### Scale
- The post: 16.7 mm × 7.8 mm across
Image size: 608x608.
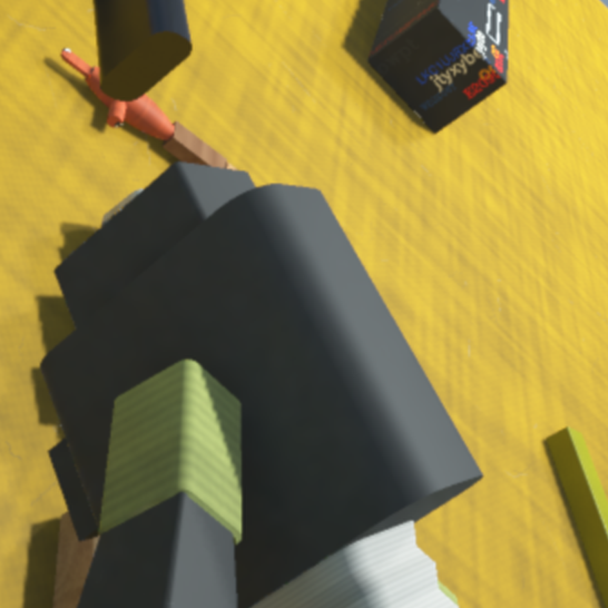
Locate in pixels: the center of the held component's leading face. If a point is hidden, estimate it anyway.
[151, 220]
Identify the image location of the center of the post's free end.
[145, 67]
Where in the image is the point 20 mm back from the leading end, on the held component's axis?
[213, 354]
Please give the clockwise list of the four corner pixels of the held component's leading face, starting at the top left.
[49, 271], [175, 159], [250, 170], [130, 272]
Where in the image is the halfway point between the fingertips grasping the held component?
[295, 504]
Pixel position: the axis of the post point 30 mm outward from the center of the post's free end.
[167, 229]
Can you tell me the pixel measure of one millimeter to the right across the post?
6.5
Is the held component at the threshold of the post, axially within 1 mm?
No
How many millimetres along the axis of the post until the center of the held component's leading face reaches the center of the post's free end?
26 mm
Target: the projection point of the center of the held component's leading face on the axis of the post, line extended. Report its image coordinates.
[164, 208]
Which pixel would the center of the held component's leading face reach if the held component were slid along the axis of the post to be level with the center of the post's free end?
[134, 79]
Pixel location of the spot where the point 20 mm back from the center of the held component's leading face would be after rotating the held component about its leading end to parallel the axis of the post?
[167, 354]
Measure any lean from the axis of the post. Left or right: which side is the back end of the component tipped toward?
Right
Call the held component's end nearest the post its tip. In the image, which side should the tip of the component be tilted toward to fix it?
Right
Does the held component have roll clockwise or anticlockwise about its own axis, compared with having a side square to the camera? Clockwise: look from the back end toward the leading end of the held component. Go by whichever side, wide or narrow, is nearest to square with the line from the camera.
Anticlockwise
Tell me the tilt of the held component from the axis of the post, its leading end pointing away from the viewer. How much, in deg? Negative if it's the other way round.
-12
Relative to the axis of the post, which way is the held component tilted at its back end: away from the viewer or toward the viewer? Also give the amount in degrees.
12° away
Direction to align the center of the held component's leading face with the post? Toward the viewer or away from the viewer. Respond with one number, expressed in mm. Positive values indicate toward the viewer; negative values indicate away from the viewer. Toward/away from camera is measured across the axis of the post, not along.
+2
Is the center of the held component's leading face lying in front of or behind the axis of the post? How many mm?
2 mm behind
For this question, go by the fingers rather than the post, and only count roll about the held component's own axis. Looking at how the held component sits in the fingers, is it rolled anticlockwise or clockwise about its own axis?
Anticlockwise
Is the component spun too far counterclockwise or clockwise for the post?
Clockwise
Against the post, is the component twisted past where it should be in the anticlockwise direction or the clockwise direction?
clockwise
